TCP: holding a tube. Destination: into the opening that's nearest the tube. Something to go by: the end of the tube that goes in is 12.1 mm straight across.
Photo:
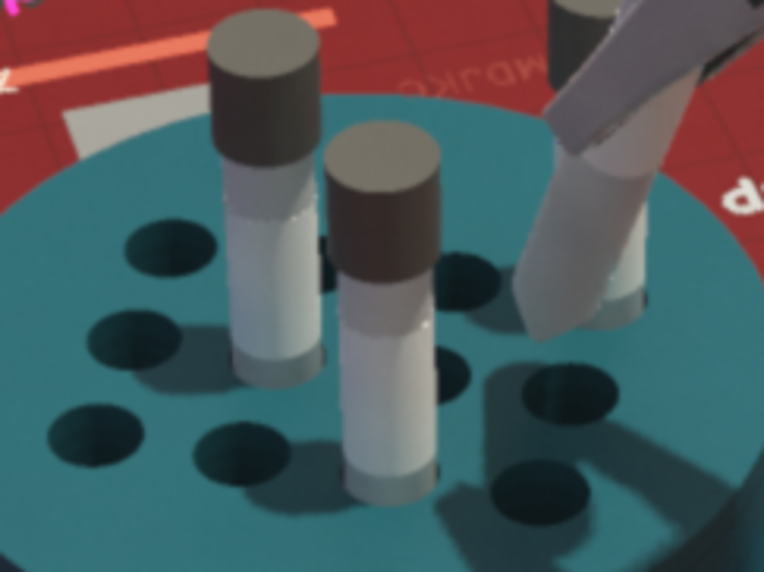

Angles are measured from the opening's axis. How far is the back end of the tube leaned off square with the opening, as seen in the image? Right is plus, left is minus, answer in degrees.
12°

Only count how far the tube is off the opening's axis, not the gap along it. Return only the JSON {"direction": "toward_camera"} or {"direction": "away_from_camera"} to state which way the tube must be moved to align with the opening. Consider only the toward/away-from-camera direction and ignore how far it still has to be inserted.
{"direction": "toward_camera"}

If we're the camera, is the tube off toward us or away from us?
away from us

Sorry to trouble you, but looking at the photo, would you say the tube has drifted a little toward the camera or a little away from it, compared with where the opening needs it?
away

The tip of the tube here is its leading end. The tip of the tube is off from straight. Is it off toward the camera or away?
away

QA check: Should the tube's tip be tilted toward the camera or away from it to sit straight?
The tip should be tilted 18° toward the camera.

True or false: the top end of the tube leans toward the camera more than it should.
True

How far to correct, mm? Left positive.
-4 mm
